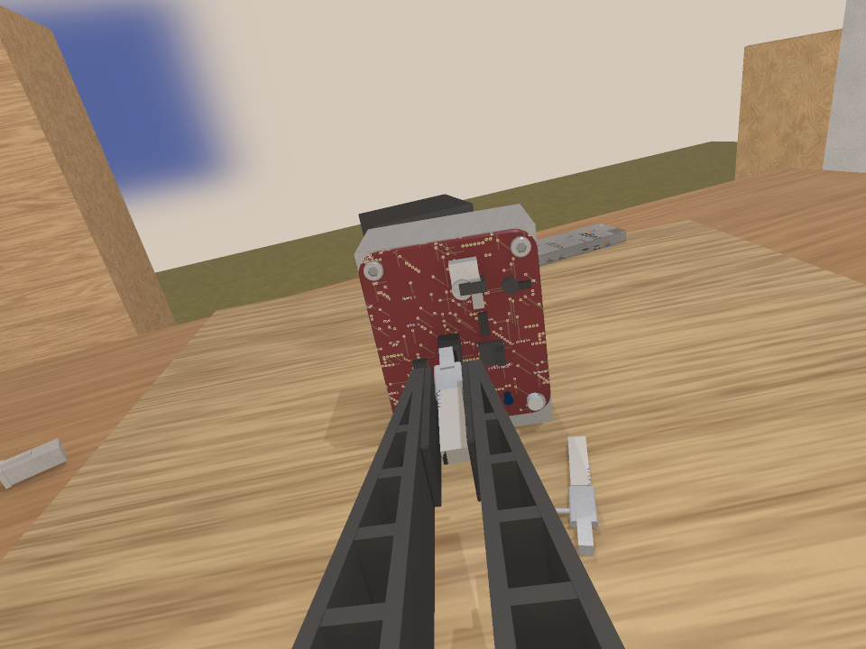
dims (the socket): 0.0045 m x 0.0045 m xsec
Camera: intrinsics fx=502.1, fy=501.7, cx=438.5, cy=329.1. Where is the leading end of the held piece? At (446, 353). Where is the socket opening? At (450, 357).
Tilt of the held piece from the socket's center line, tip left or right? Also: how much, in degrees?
left, 2 deg

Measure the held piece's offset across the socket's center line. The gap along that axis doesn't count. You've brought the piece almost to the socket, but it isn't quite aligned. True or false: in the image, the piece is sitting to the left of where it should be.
True

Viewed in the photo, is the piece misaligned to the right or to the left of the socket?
Left

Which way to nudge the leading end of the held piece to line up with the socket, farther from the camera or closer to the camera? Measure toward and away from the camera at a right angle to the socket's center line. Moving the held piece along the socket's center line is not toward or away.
farther

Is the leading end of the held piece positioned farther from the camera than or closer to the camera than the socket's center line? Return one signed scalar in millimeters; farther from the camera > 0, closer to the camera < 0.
-10.5

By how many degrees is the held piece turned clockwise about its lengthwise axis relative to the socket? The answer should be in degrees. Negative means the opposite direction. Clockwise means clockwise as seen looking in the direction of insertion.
0
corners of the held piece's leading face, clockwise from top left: (438, 348), (452, 346), (454, 357), (440, 360)
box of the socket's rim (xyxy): [442, 350, 458, 364]
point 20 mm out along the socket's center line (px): (451, 388)
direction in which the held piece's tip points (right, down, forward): [-0.03, -0.41, 0.91]
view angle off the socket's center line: 28 deg
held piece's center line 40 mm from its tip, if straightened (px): (448, 436)
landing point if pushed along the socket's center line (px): (446, 328)
